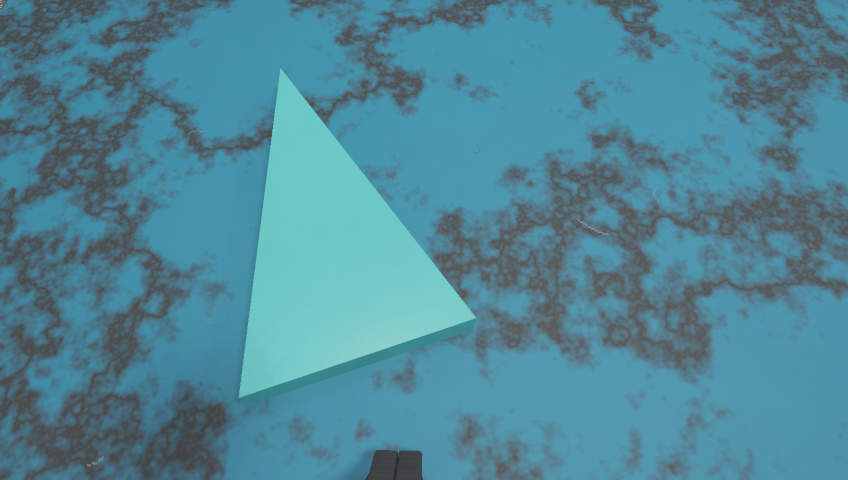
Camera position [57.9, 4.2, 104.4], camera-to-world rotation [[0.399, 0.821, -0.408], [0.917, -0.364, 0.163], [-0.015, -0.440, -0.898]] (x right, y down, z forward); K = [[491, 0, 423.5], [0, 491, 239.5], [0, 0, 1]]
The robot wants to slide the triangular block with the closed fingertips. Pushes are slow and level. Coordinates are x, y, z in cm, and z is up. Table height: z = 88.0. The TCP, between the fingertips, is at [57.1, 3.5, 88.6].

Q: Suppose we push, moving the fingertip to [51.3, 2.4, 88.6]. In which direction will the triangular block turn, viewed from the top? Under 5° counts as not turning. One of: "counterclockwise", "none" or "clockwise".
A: clockwise

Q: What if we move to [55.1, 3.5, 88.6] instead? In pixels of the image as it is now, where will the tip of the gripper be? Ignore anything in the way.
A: [373, 395]
